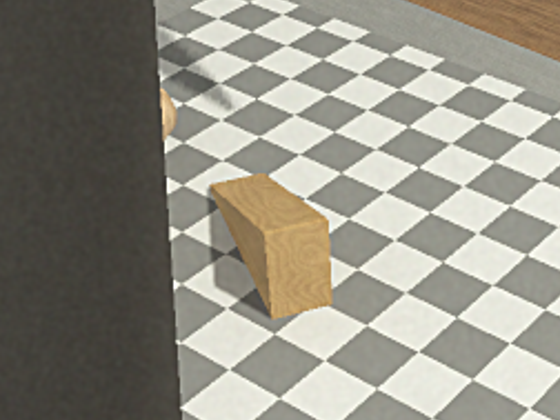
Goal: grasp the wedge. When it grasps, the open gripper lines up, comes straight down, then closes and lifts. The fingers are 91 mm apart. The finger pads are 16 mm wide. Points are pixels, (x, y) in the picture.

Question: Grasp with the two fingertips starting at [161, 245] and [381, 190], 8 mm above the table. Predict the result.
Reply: It's held firmly, and lifts cleanly.
